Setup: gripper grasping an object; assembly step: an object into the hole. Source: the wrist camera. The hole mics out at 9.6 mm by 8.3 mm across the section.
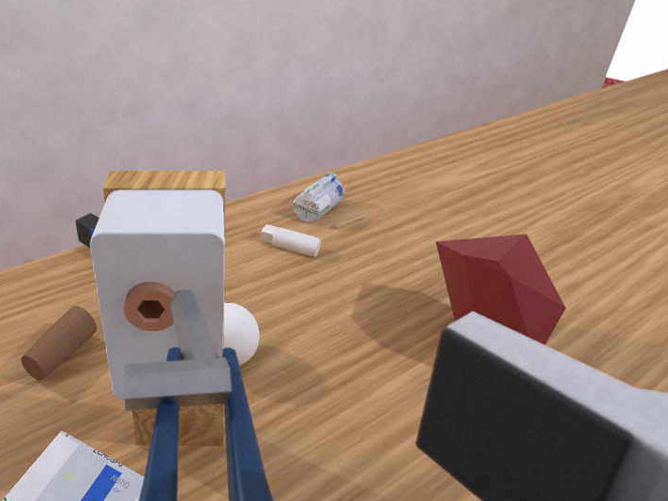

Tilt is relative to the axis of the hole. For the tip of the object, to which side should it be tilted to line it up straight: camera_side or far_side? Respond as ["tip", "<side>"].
["tip", "camera_side"]

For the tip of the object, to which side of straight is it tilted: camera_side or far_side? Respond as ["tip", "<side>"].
["tip", "far_side"]

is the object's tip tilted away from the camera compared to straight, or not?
yes

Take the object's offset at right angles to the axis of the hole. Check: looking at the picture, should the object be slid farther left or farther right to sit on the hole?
Farther left

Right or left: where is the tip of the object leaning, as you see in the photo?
left

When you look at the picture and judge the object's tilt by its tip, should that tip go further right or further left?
The tip should go further right.

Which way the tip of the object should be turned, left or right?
It should be turned to the right.

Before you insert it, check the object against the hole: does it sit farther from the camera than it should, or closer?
Closer

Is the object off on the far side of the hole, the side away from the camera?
No
